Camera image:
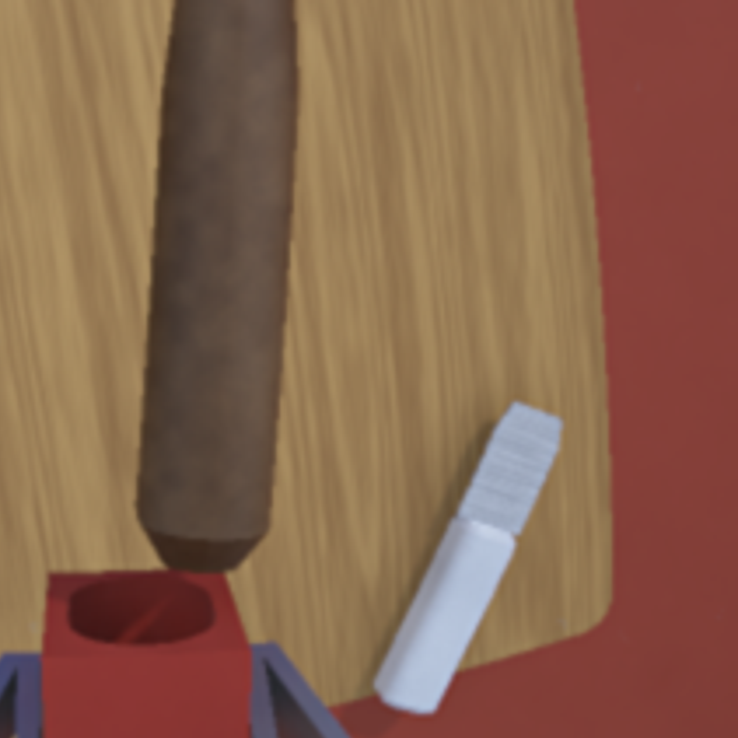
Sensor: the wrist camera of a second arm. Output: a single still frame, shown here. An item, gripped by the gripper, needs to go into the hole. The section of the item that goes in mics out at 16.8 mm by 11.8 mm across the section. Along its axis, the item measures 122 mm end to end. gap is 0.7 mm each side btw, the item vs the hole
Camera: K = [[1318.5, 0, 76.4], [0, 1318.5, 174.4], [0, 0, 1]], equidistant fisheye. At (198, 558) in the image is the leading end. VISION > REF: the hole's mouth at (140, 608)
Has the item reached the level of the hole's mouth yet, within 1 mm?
No
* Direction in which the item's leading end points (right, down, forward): [-0.06, 1.00, -0.02]
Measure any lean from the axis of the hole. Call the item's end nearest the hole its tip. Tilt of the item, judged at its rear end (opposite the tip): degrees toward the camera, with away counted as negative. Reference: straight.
-3°
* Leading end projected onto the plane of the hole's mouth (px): (198, 601)
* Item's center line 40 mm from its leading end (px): (227, 116)
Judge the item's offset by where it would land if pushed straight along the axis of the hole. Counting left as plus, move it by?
5 mm
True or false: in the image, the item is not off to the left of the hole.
True
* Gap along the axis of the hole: 4 mm
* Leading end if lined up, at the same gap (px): (139, 565)
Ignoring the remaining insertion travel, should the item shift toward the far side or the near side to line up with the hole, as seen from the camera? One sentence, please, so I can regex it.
It should shift toward the near side.
